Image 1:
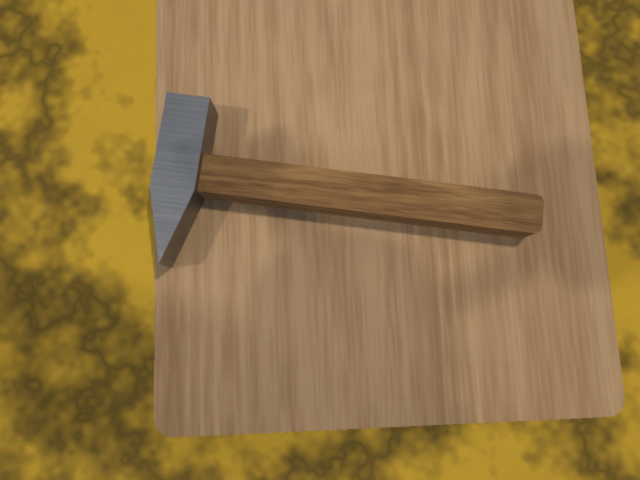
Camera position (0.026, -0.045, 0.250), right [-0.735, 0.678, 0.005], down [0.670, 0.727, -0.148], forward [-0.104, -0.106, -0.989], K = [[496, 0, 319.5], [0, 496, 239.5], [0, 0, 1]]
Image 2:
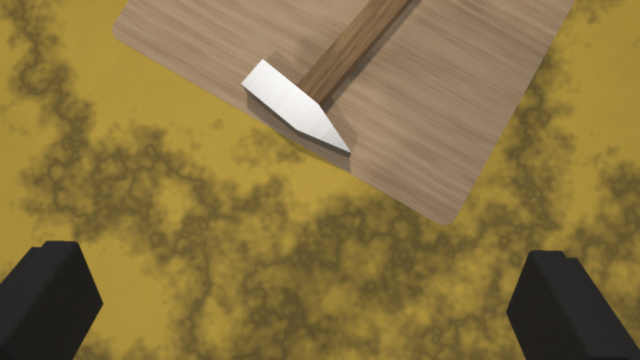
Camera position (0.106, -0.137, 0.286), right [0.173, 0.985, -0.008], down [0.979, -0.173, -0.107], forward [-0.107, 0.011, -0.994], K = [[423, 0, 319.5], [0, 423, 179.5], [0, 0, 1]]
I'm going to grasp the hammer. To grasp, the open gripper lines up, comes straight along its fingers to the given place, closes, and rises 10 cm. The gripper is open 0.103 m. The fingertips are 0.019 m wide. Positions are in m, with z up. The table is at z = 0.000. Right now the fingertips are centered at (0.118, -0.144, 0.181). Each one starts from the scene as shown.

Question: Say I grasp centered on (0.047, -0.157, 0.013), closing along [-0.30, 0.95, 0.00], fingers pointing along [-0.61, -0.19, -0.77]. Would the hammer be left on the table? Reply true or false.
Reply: false

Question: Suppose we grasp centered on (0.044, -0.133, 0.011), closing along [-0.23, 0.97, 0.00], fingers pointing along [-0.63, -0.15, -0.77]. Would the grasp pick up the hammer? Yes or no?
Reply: Yes

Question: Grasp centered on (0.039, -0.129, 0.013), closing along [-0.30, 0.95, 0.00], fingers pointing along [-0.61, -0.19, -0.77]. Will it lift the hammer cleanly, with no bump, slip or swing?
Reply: Yes.

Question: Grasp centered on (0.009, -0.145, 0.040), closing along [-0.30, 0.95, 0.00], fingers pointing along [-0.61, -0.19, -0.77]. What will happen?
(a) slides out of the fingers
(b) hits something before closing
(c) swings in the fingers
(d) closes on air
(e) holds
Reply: d

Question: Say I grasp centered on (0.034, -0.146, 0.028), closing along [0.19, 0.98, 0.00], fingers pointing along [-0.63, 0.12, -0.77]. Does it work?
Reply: No

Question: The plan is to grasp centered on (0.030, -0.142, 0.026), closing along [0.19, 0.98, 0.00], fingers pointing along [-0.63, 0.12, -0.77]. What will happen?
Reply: It slips out of the fingers as they lift.

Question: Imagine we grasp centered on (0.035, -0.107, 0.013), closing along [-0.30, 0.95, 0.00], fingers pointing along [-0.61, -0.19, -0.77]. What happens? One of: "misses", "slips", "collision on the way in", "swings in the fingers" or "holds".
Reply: holds
